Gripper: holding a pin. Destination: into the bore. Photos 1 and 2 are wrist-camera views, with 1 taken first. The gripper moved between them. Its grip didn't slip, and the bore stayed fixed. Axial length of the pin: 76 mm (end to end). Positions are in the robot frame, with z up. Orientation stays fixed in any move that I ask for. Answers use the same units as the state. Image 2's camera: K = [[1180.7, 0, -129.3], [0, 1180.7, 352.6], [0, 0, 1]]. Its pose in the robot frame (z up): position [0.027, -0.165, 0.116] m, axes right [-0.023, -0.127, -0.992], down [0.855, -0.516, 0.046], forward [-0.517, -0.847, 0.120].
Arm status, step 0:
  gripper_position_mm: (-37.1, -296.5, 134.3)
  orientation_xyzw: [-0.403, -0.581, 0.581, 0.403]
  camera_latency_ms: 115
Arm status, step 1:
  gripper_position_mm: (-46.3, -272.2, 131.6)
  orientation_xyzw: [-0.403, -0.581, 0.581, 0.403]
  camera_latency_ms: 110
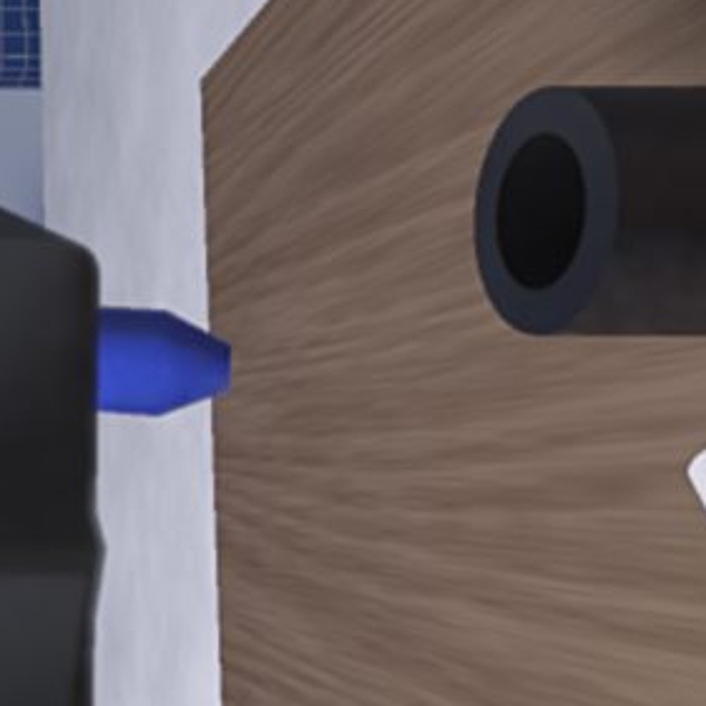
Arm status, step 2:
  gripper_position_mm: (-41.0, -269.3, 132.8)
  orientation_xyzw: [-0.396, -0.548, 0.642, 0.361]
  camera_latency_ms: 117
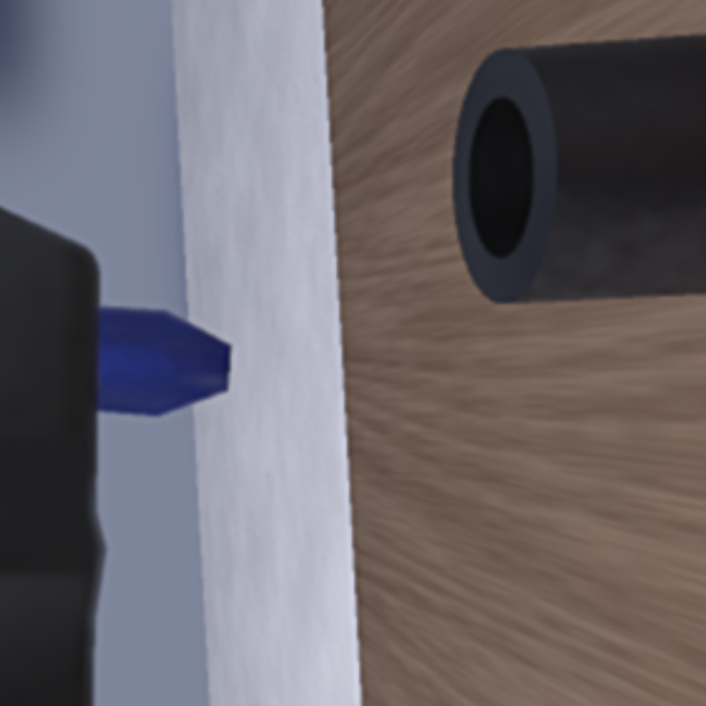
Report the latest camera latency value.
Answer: 117 ms
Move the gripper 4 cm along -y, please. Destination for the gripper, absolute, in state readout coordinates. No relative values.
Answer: (-41.0, -309.3, 132.8)
